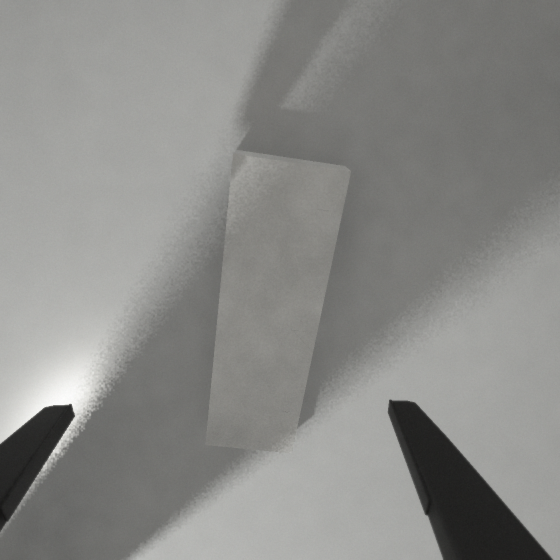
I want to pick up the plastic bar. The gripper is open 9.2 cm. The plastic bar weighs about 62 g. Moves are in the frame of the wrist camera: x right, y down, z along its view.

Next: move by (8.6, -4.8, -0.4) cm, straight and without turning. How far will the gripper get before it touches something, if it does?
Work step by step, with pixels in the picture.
Path of the gripper's tip: (231, 407) to (535, 242)
Height above the table: 6.2 cm to 4.7 cm
Nothing is in the way.
Answer: All the way

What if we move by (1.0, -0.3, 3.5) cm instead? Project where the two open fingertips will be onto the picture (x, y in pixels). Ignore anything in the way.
(147, 372) and (390, 369)

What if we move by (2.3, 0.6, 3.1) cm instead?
(179, 398) and (428, 395)
